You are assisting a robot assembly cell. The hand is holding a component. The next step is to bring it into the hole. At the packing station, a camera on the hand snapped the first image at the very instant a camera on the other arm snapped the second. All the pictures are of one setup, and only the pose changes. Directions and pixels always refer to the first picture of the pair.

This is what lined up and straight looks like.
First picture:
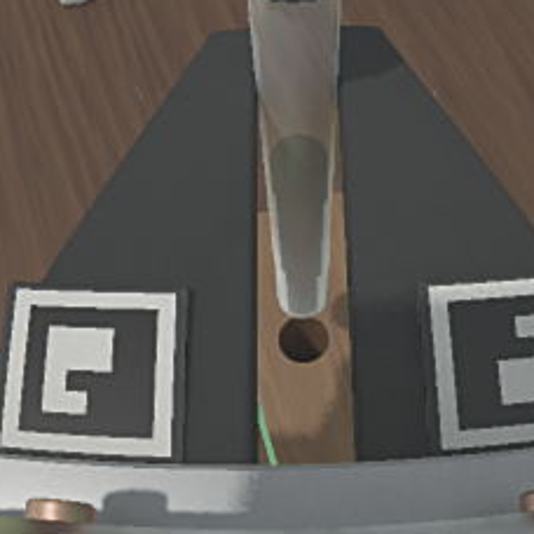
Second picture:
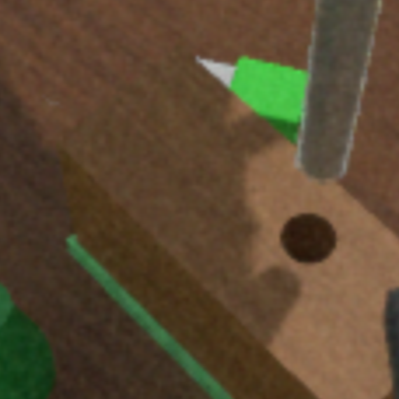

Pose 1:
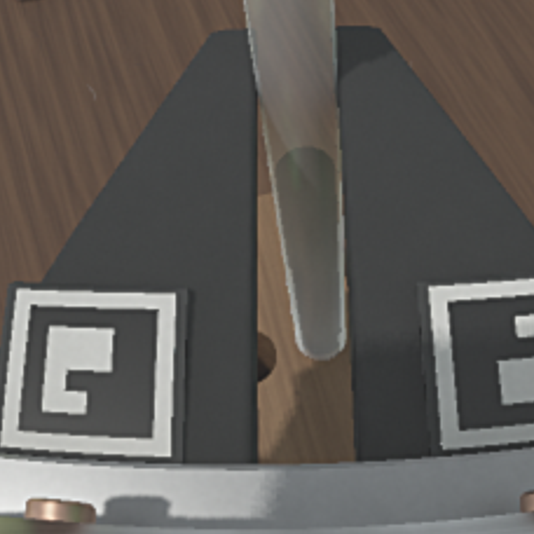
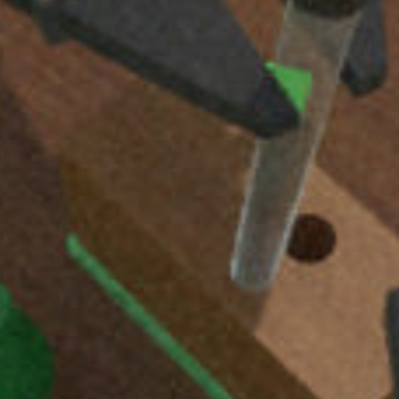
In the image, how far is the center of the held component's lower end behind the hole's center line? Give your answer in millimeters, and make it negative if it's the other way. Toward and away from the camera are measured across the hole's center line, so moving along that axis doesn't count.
0
